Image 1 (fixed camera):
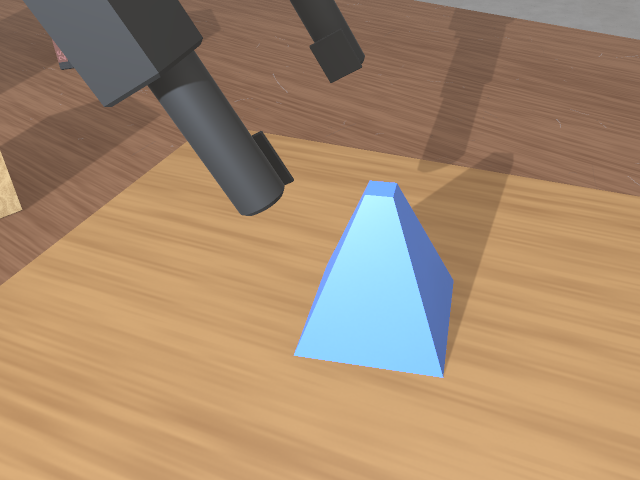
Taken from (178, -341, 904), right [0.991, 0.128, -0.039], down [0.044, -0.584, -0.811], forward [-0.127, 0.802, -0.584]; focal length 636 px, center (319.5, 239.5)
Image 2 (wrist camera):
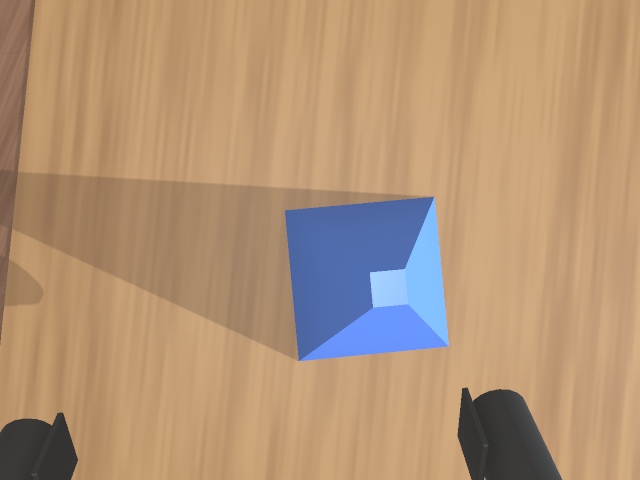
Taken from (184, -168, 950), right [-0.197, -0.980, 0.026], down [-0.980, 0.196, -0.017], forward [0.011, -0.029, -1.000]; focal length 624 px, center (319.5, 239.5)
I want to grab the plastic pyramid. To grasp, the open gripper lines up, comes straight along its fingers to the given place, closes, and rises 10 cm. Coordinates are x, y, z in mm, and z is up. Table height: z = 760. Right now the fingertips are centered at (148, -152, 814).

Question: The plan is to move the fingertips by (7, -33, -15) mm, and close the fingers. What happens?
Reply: The fingers miss it, and close on air.

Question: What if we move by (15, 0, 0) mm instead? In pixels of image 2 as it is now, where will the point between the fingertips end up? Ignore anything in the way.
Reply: (253, 356)

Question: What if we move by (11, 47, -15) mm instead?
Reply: (68, 401)

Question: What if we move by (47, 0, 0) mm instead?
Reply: (224, 211)

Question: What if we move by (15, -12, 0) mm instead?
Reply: (306, 342)

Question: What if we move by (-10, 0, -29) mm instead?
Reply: (280, 431)

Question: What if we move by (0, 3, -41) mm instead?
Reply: (266, 385)

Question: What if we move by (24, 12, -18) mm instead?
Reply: (205, 317)

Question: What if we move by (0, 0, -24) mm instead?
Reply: (272, 397)
